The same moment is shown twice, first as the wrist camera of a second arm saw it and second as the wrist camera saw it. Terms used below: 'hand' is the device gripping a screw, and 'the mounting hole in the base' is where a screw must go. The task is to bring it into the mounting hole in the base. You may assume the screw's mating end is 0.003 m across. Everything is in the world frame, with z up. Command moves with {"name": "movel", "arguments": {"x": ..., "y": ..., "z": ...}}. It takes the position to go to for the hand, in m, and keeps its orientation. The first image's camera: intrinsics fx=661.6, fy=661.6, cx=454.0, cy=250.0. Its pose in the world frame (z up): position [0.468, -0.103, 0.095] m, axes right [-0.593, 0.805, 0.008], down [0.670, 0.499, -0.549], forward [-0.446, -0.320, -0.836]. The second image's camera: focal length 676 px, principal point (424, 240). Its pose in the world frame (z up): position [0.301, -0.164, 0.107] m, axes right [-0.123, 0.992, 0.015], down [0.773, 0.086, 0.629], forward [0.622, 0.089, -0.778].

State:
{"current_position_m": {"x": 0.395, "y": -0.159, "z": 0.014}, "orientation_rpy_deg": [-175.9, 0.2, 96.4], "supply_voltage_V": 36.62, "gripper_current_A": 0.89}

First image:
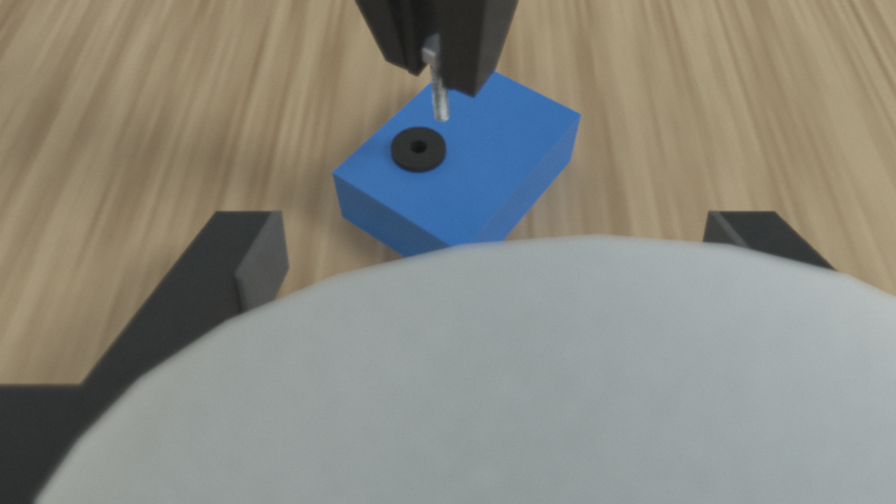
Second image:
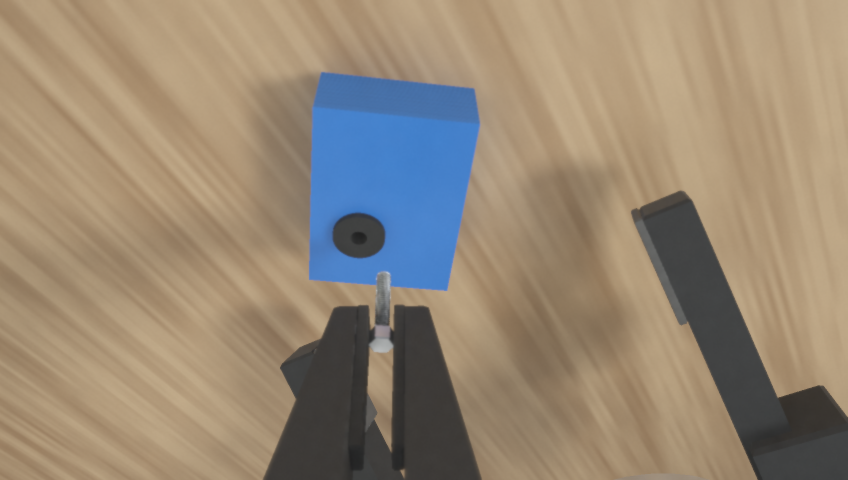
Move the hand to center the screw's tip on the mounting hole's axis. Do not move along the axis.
{"name": "movel", "arguments": {"x": 0.395, "y": -0.165, "z": 0.014}}

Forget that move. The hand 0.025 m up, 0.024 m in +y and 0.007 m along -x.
{"name": "movel", "arguments": {"x": 0.388, "y": -0.135, "z": 0.039}}
